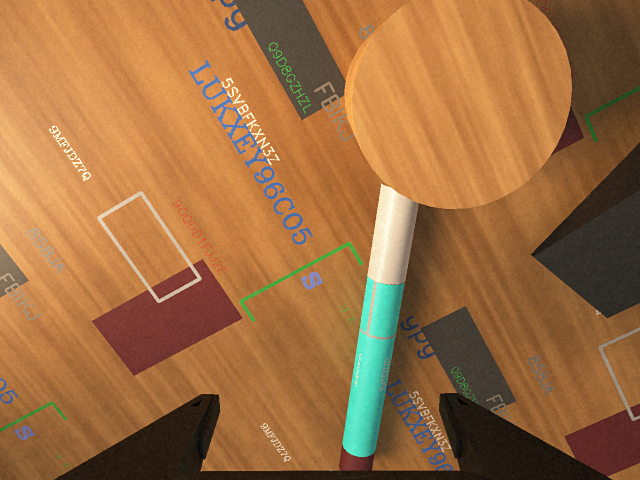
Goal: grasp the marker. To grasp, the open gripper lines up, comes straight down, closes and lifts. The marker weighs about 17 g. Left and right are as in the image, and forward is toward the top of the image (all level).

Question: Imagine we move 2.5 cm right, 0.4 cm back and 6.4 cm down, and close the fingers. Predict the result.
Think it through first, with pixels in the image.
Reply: Open fingertips: (311, 317) and (467, 316)
Their height above the table: 2.2 cm
Way in: clear.
Between the pads: nothing. They close 0.6 cm short of it.
Answer: The fingers miss it, and close on air.

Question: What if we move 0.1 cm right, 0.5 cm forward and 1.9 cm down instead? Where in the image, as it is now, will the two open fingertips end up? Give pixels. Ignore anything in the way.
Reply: (233, 353) and (431, 352)

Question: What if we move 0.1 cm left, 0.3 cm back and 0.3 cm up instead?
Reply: (215, 416) and (436, 415)

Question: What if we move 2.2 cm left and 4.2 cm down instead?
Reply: (183, 333) and (356, 332)

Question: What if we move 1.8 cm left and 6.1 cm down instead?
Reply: (205, 311) and (363, 310)
